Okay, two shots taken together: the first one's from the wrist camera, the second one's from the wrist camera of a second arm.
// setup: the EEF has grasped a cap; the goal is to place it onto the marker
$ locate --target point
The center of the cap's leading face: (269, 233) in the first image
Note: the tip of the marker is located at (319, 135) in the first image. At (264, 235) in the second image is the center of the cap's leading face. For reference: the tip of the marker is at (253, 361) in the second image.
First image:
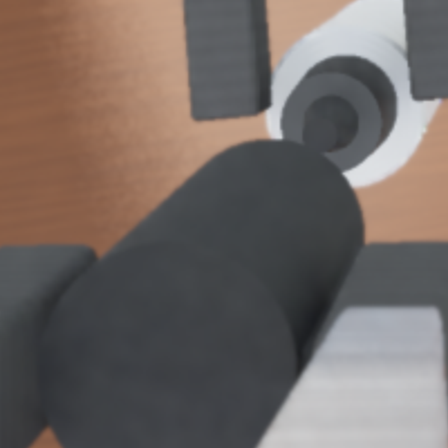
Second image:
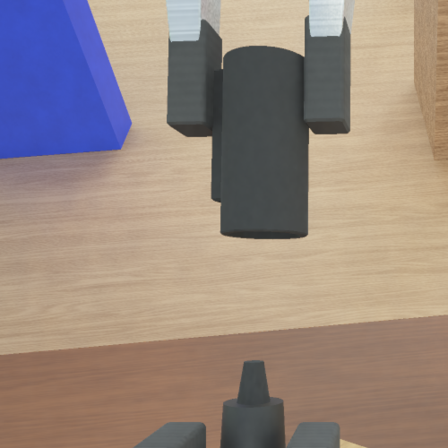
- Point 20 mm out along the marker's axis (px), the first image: (287, 172)
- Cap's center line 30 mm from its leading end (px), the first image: (190, 340)
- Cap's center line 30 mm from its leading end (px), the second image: (266, 93)
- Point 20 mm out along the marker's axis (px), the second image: (254, 260)
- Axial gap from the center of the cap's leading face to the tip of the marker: 0.0255 m
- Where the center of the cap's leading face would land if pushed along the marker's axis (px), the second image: (263, 358)
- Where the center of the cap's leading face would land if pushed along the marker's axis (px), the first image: (314, 177)
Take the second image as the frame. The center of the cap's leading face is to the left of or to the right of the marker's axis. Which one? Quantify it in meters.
Right, 0.0019 m
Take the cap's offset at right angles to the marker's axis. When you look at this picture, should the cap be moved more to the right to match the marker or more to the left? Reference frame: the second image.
left
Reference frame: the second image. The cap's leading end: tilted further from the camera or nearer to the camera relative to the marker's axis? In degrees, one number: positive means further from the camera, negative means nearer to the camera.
-1
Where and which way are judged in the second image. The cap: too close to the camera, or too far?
Too far
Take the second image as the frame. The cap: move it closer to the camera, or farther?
Closer
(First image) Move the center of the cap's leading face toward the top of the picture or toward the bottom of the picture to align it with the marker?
Up
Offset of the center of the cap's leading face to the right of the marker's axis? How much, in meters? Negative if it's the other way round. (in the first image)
-0.0006
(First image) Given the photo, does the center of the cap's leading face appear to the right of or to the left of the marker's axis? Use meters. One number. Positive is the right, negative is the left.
-0.0006
